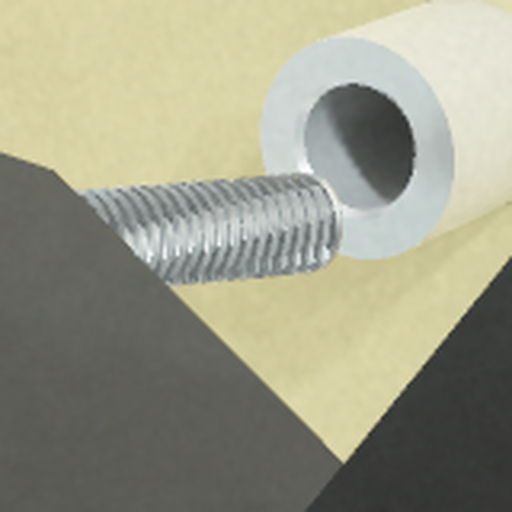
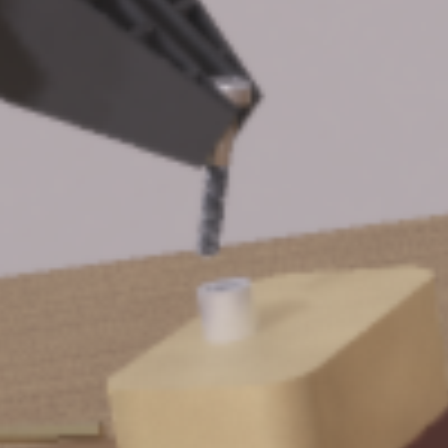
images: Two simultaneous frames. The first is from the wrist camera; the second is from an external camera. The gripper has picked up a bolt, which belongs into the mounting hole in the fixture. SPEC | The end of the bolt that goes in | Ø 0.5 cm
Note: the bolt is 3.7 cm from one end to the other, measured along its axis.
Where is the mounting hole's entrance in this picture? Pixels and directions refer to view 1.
[354, 149]

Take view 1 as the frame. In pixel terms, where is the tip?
[311, 222]

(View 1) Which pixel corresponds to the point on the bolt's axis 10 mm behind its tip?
[147, 237]

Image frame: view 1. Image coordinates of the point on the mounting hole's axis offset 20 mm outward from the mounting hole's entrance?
[110, 249]

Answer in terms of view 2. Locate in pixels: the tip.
[206, 253]

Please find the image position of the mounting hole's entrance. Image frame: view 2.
[224, 286]

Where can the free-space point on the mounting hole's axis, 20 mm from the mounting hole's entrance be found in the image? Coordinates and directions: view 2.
[208, 192]

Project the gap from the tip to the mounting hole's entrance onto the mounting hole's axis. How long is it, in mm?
7.0 mm

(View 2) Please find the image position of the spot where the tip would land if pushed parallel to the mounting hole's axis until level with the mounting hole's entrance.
[212, 286]

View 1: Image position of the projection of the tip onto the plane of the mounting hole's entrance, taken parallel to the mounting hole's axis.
[390, 188]

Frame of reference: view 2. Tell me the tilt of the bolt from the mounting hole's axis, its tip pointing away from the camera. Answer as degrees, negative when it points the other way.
5

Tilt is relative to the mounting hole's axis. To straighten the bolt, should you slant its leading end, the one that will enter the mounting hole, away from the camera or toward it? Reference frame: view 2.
toward

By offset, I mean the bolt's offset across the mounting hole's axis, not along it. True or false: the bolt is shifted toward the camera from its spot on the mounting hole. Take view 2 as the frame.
False

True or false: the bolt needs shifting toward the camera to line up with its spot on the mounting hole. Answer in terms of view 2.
True

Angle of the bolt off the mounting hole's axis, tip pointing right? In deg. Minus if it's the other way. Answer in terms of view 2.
-16
